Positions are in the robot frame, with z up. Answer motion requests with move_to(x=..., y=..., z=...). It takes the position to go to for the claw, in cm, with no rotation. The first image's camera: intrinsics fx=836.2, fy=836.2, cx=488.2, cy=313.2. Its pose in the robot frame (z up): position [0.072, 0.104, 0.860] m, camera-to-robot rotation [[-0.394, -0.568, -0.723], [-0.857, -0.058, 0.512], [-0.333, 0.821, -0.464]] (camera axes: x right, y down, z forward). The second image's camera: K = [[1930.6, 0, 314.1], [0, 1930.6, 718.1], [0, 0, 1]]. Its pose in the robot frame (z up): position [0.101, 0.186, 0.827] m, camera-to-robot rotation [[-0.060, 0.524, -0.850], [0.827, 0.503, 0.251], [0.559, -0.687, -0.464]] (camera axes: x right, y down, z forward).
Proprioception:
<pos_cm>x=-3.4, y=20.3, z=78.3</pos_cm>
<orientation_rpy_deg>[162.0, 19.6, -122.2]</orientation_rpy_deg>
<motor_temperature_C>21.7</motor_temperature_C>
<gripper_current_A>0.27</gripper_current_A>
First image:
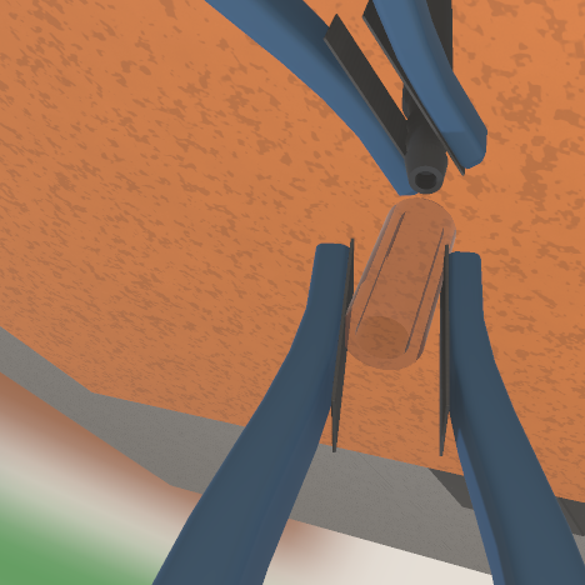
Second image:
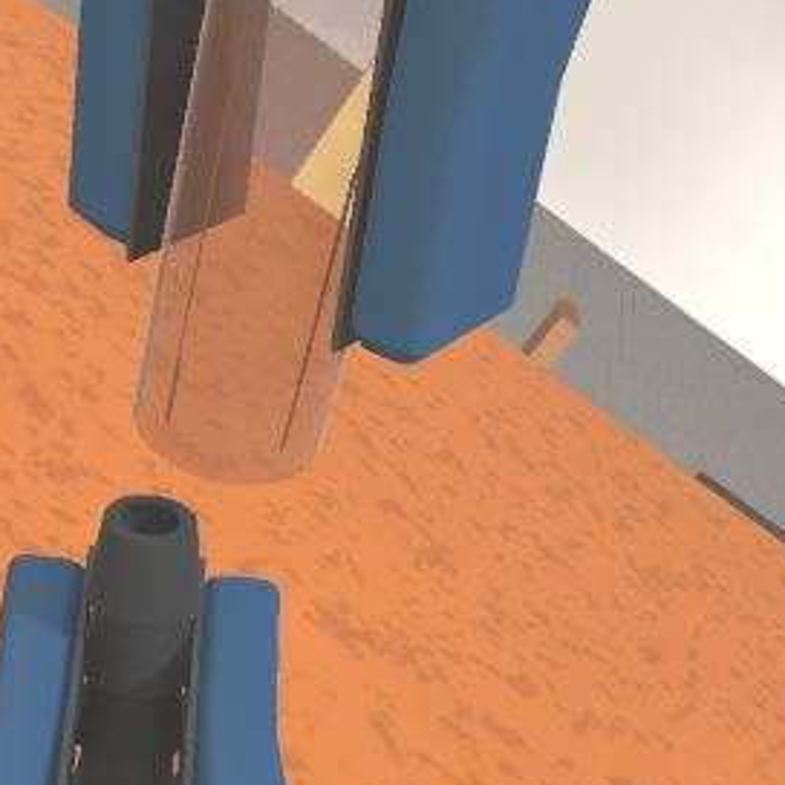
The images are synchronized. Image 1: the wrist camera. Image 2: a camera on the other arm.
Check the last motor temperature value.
21.7 C

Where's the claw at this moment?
x=-3.4, y=20.3, z=78.3
